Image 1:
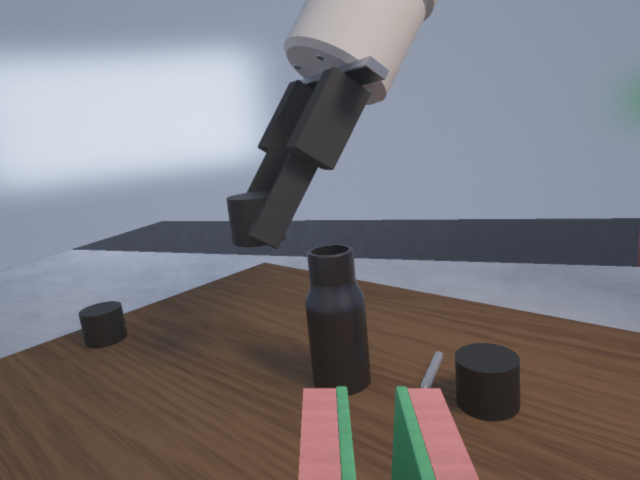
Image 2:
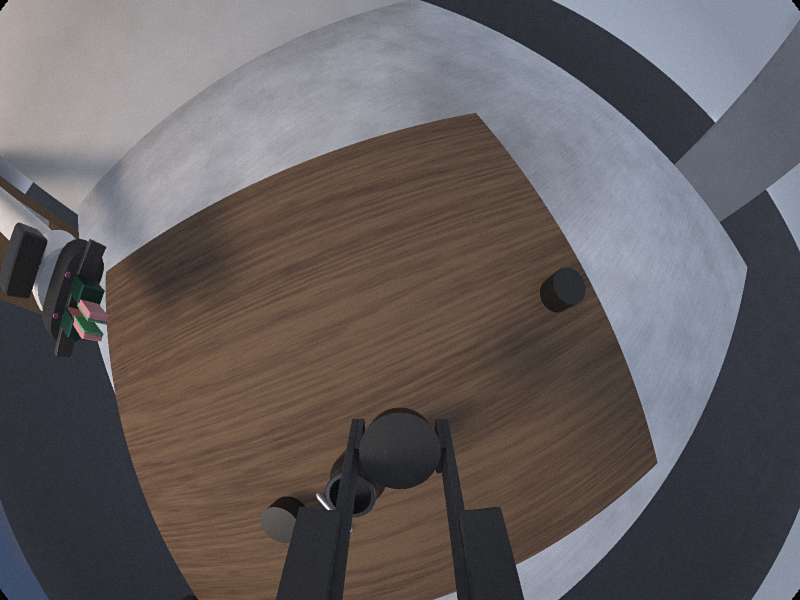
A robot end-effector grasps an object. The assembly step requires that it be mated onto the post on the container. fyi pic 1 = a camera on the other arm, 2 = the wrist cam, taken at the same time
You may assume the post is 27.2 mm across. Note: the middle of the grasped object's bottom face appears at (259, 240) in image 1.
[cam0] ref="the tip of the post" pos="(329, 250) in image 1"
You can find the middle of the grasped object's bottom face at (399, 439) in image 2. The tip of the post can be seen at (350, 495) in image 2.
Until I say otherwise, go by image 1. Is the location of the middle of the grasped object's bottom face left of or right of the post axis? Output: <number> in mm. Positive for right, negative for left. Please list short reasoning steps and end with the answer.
Leading end at (259, 240), post at (329, 250)
Gap along the axis ≈ 7.7 mm
Pushed straight on, it lands at (261, 252)
Its miss has a component of 68.5 px left
Scale that way ≈ 1.69 px/mm
Offset = 68.5 / 1.69 = 40.5 mm
=> -40.5
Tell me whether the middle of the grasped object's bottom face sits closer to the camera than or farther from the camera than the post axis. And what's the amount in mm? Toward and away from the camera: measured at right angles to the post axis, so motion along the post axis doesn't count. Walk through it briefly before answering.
Image 1: leading end at (259, 240), post at (329, 250)
Image 2: leading end at (399, 439), post at (350, 495)
Let g be the gap along the axis, d the offset away from image 1's camera, and s the offset to the right in image 1
s ≈ -40.6 mm
In image 1 it looks 9.9 mm out along the axis: 0.97 g + 0.26 d + 0.02 s = 9.9
In image 2 it looks 10.8 mm across the axis (right is positive): 1.0 d + 0.05 s = 10.8
Solving: g = 7.6 mm, d = 12.8 mm
=> Farther, 12.8 mm
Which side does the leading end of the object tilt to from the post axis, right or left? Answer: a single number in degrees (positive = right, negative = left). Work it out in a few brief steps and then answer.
Leading end at (259, 240)
20 mm back along its center line: (255, 207)
If it were straight, that would be at (255, 207)
The difference has a component of 0.1 px right
At about 1.7 px/mm, that's 0.1 / 1.7 = 0.1 mm
Its tail end leans asin(0.1 / 20) = 0° that way
=> 0
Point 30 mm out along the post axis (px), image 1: (325, 199)
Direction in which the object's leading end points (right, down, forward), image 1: [0.09, 0.97, 0.21]
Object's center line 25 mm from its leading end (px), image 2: (400, 450)
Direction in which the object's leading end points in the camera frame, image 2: [0.00, 0.27, 0.96]
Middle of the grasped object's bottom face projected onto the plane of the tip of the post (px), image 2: (399, 437)
